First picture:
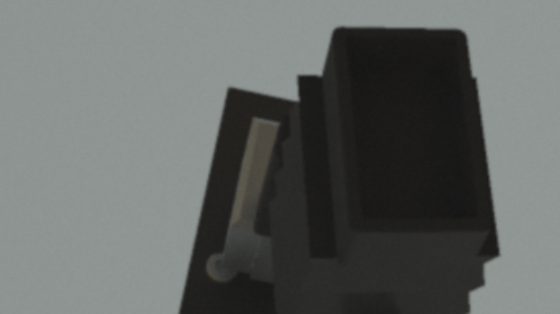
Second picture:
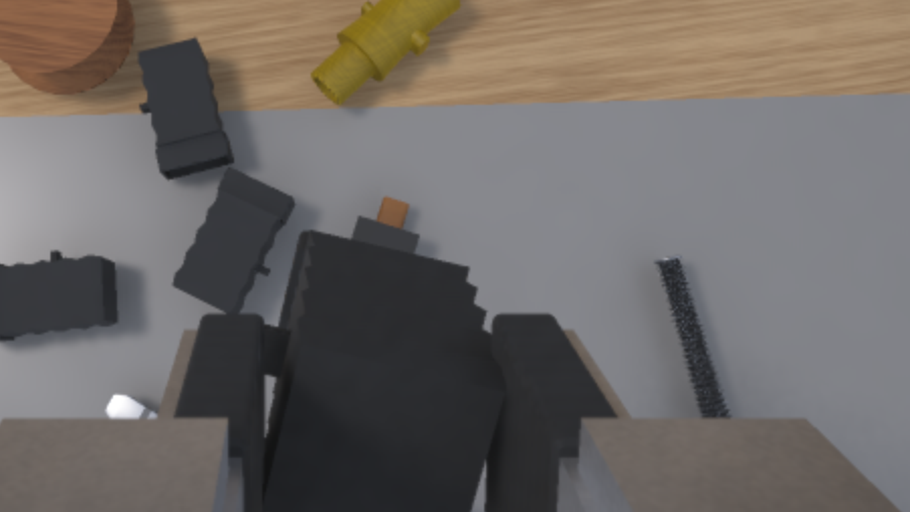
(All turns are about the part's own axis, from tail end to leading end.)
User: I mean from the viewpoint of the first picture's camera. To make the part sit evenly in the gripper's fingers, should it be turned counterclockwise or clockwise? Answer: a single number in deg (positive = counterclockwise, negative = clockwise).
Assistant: -13

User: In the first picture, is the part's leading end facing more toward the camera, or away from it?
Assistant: toward

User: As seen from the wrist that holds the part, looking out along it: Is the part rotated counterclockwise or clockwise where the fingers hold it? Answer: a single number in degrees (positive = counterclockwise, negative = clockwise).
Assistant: -13
